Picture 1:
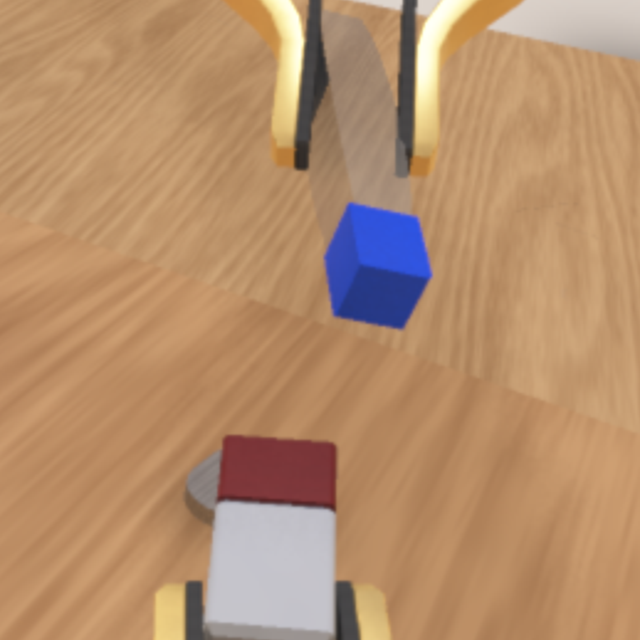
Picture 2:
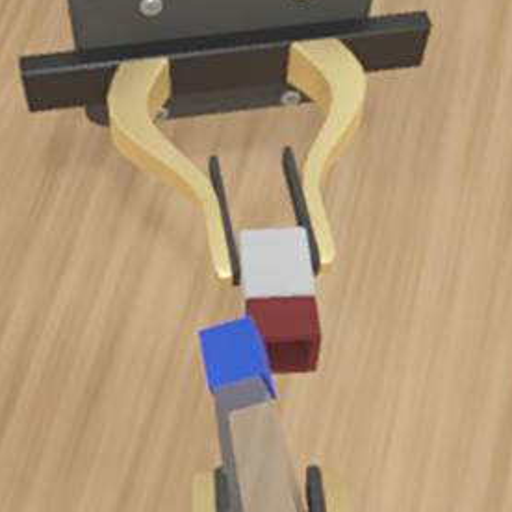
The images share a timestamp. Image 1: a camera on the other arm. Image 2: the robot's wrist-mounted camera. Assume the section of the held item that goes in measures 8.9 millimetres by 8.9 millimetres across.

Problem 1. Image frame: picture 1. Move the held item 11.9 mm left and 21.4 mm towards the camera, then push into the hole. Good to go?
No. That move goes the wrong way. Swing the held item's back end 7 deg right, pivoting on its tip. Roll it 16 deg clockwise, as seen from its back end. Shift the held item 11.9 mm left and 21.4 mm away from the camera. Then slide it straight in.
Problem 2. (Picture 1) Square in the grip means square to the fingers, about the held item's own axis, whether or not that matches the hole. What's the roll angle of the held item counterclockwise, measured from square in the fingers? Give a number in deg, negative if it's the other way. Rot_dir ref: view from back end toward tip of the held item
16
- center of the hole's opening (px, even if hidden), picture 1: x=278, y=475
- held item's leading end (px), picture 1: x=382, y=298
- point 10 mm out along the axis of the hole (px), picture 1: x=281, y=413
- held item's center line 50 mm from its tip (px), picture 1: x=336, y=65
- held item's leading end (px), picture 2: x=230, y=335
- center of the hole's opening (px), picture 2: x=283, y=355
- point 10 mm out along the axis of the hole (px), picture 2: x=289, y=402
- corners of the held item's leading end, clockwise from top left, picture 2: x=199, y=330, x=248, y=315, x=261, y=340, x=213, y=355
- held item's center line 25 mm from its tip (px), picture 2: x=261, y=477
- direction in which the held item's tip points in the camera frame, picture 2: [-0.16, -0.73, 0.66]
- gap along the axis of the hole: 9.1 mm
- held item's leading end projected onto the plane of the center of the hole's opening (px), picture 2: x=227, y=290
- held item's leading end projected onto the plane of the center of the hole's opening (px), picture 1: x=383, y=353
